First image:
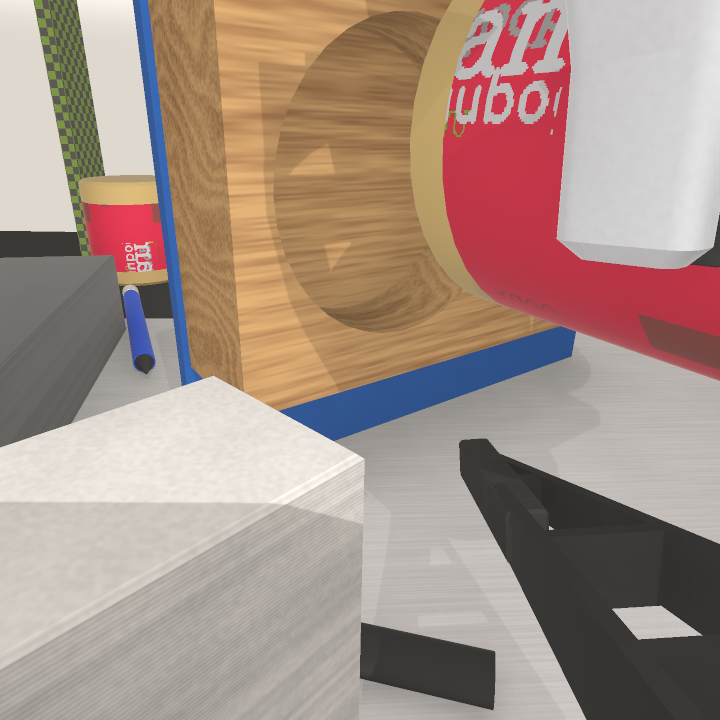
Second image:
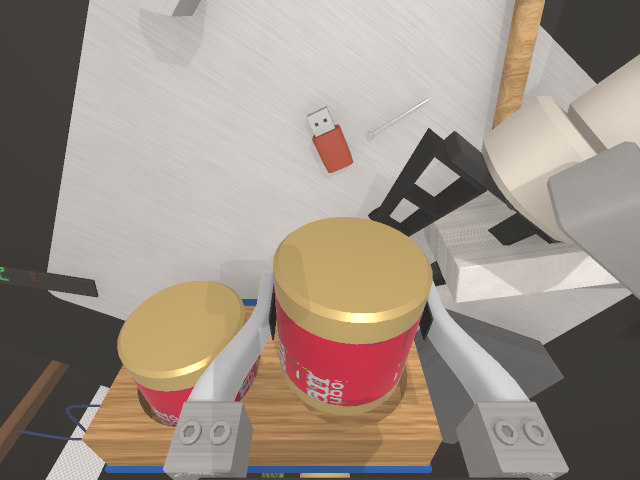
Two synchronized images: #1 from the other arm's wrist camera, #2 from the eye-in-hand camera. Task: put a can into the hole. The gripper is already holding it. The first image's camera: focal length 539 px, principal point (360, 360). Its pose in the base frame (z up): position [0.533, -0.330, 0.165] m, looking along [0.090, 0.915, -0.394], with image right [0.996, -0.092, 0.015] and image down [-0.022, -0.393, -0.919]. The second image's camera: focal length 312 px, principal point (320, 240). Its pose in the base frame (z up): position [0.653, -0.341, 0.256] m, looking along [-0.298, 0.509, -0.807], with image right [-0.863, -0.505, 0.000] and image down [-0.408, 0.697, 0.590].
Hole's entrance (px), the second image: (348, 365)
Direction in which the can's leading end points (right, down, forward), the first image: [-0.55, -0.34, 0.76]
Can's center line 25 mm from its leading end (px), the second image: (344, 321)
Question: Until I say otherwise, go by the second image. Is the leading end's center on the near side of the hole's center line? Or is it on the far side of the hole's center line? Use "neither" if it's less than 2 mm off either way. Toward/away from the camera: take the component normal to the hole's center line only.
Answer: Near side
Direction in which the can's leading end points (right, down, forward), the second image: [-0.03, 0.81, 0.59]
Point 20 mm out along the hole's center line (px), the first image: (476, 198)
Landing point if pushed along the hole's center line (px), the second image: (338, 383)
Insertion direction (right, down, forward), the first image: [-0.58, -0.33, 0.74]
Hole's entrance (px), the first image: (409, 188)
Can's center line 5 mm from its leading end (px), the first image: (554, 140)
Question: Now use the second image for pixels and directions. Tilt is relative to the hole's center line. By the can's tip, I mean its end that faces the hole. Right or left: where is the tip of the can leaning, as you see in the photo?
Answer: left
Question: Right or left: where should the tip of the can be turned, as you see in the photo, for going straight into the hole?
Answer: right
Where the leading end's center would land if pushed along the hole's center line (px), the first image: (432, 136)
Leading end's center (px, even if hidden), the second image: (340, 354)
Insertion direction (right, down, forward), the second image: [0.00, 0.81, 0.59]
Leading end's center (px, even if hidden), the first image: (532, 139)
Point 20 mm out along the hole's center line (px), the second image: (350, 344)
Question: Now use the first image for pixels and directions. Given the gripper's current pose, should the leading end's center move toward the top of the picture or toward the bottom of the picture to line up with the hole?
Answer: Down
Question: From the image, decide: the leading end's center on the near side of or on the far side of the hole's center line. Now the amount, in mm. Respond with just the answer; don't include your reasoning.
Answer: Far side, 5.2 mm
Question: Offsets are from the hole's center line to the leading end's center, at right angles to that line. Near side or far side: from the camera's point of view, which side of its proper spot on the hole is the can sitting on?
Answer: Far side
